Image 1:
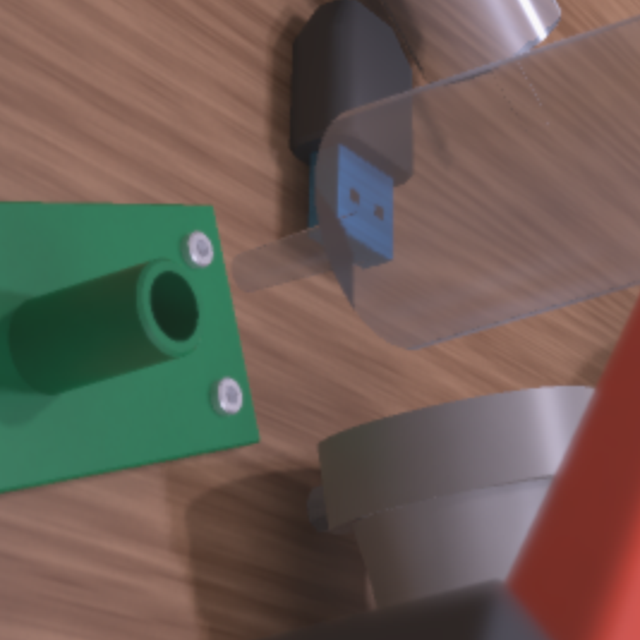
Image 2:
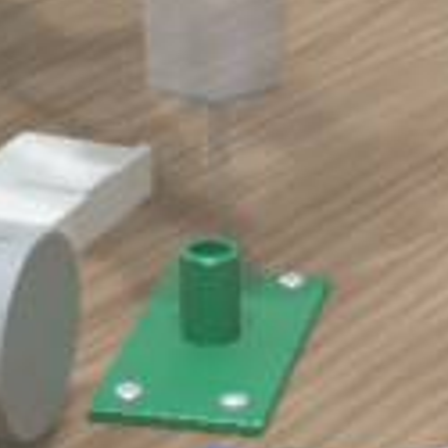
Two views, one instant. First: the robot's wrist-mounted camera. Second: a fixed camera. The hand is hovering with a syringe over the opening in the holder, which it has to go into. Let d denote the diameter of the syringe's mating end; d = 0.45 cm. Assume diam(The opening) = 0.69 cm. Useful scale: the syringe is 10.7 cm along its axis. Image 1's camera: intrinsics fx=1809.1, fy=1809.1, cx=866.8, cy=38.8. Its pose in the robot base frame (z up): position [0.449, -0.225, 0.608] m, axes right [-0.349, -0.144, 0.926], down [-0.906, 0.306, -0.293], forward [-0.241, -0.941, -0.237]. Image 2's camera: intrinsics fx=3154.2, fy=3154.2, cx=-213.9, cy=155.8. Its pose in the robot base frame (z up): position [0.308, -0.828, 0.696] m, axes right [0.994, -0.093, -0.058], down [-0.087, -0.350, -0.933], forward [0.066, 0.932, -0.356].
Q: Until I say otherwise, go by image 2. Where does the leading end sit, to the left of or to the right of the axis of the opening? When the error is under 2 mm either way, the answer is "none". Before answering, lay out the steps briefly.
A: Leading end at (217, 167), opening at (209, 248)
Gap along the axis ≈ 11.8 mm
Pushed straight in, it lands at (217, 235)
Its miss has a component of 8.5 px to the right
Scale that way ≈ 6.29 px/mm
Offset = 8.5 / 6.29 = 1.4 mm
Final answer: none
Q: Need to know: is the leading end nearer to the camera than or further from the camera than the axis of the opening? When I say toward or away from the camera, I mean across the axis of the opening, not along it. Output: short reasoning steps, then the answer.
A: Image 2: leading end at (217, 167), opening at (209, 248)
Image 1: leading end at (244, 273), opening at (174, 306)
Let g be the gap along the axis, d the offset away from image 2's camera, and s the offset to the right in image 2
s ≈ 1.3 mm
In image 2 it looks 13.0 mm out along the axis: 0.92 g + 0.39 d = 13.0
In image 1 it looks 6.4 mm out along the axis: 0.81 g - 0.59 d - 0.04 s = 6.4
Solving: g = 11.9 mm, d = 5.4 mm
Final answer: Further
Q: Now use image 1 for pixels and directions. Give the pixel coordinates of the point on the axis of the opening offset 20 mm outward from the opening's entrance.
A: (355, 250)
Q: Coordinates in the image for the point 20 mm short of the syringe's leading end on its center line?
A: (436, 213)
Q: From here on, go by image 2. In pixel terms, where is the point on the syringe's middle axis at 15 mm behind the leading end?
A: (216, 79)
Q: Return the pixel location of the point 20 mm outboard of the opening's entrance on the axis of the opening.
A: (208, 131)
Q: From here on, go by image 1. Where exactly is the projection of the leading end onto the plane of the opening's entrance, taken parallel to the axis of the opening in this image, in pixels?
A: (135, 306)
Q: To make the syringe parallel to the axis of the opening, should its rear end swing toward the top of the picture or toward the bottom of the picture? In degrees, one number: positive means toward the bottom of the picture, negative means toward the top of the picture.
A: 0
